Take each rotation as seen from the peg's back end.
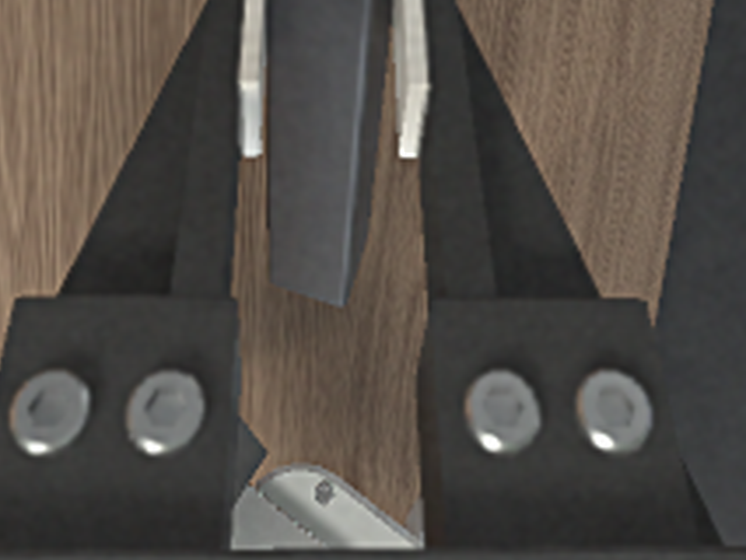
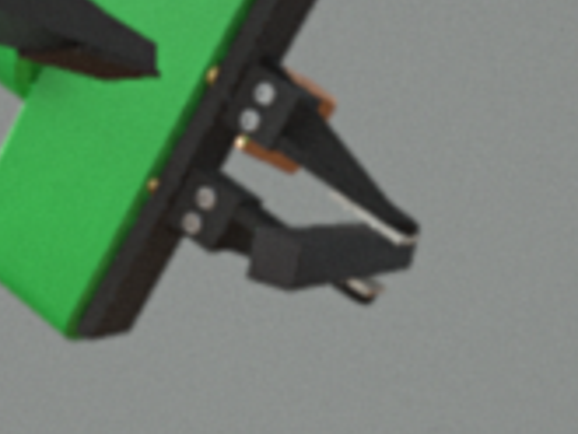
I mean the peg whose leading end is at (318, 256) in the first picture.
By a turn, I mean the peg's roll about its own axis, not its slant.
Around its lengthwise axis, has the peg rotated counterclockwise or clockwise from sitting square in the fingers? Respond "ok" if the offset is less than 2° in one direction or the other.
Clockwise
